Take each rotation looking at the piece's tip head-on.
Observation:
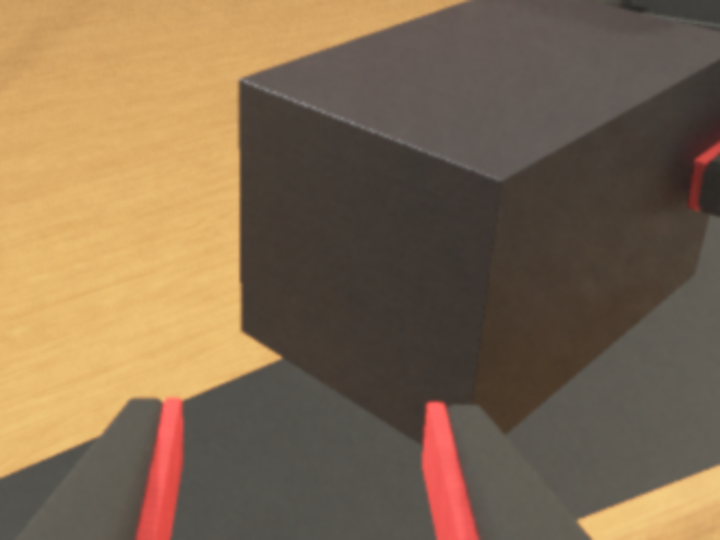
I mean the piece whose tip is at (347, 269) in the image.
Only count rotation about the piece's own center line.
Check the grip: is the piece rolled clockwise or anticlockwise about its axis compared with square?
Clockwise

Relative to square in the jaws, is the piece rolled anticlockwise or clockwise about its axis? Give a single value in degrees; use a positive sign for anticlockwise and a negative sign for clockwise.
-4
